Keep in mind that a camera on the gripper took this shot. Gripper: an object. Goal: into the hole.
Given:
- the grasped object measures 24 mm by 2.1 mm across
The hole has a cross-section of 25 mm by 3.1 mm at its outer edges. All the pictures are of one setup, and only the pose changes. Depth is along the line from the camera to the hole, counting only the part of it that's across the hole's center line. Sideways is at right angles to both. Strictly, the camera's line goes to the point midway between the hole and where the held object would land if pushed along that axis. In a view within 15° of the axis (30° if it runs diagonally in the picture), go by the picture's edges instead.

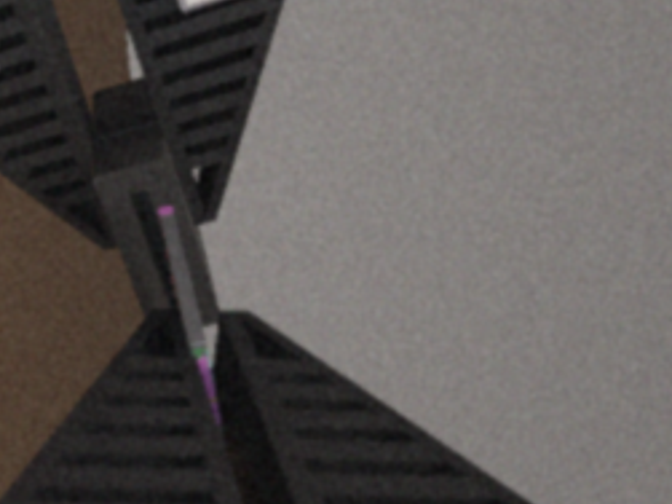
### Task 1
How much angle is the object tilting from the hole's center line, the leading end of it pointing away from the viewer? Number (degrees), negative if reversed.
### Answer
-2.4

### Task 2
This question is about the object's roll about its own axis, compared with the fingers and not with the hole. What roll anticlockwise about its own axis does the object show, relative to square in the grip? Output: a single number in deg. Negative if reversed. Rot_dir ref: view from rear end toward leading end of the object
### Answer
+13.3

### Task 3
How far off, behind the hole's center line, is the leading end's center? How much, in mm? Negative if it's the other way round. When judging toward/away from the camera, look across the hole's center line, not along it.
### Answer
+0.9

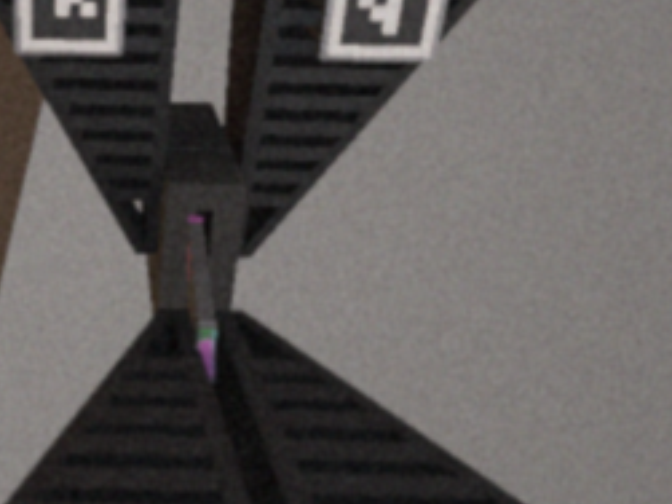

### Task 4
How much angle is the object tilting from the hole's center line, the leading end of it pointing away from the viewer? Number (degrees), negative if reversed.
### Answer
+5.6

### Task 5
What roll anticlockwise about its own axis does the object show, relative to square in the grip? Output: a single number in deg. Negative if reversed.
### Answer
+3.0

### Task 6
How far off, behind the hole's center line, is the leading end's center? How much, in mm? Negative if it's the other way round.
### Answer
-2.1

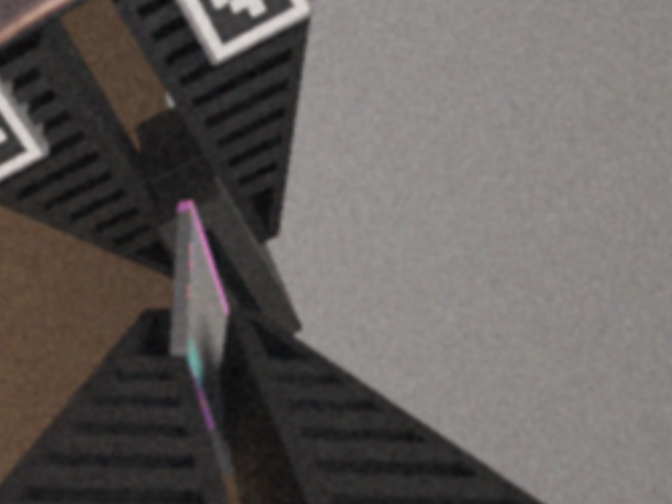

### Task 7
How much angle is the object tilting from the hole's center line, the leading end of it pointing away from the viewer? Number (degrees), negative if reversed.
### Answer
0.0

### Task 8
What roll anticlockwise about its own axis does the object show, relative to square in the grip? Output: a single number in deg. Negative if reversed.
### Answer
+20.7

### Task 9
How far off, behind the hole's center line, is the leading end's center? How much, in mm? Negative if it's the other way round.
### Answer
-12.3

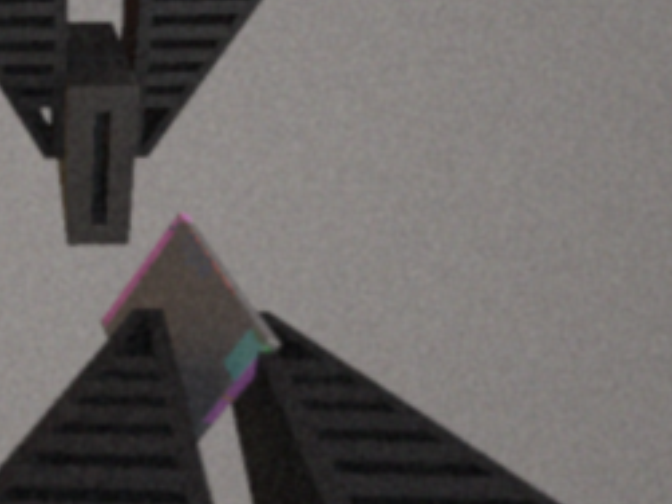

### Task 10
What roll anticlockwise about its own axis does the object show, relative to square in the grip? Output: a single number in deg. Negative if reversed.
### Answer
-31.5

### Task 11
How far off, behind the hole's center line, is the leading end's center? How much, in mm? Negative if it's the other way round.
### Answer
+6.7
